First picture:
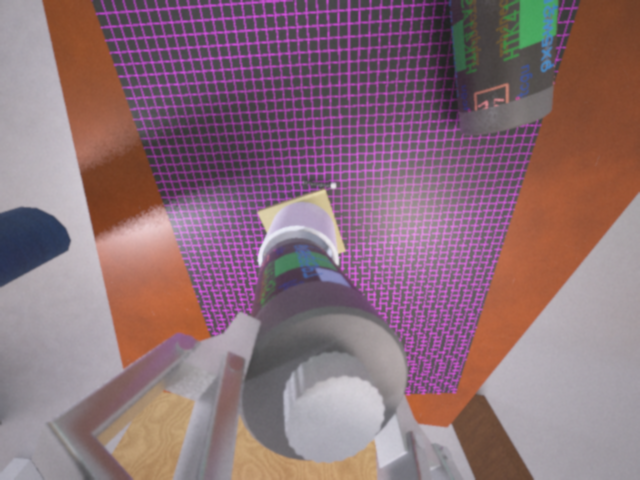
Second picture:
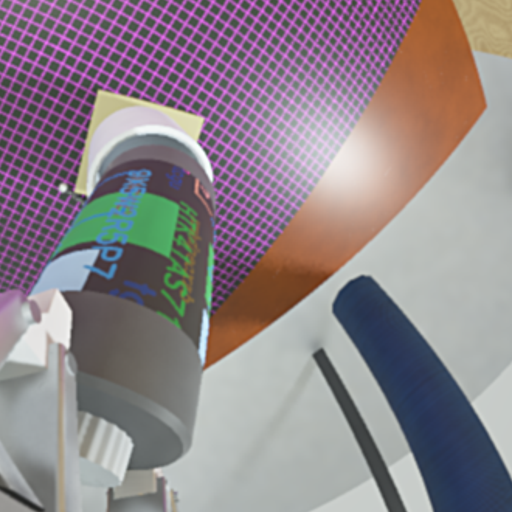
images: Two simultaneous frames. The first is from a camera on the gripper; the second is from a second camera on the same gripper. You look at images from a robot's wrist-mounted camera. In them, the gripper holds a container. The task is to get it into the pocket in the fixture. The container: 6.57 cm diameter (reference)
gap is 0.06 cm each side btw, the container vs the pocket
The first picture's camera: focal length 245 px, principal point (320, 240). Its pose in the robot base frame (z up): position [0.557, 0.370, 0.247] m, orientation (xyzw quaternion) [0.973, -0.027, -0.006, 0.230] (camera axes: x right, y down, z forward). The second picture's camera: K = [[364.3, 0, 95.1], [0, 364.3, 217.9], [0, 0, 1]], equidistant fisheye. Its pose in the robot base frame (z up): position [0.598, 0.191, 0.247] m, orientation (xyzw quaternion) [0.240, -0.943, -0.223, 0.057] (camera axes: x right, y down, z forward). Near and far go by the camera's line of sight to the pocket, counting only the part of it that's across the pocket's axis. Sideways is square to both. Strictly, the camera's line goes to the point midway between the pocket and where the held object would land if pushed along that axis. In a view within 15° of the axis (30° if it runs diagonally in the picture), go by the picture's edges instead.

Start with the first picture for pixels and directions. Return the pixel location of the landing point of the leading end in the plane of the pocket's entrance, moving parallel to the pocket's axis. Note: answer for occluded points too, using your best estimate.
(297, 263)
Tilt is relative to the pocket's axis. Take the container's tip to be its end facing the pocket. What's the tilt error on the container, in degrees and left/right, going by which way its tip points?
8° left
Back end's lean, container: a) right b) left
a
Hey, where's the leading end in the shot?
(296, 272)
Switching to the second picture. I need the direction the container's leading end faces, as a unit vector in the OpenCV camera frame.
[0.29, -0.54, 0.79]
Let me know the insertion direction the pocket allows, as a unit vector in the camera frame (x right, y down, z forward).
[0.00, -0.45, 0.89]
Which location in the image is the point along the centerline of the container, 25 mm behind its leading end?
(149, 222)
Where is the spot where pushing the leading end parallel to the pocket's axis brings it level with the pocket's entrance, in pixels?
(153, 187)
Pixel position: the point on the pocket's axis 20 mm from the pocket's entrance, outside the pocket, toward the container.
(156, 202)
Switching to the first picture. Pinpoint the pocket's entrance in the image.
(298, 262)
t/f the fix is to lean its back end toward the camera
false
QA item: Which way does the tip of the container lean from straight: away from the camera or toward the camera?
The tip leans 17° away from the camera.
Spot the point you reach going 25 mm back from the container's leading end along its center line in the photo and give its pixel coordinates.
(299, 282)
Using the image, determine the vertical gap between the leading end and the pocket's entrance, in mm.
15.6
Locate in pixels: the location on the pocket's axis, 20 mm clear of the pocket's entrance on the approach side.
(296, 274)
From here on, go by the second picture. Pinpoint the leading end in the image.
(157, 198)
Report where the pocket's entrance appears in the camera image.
(151, 188)
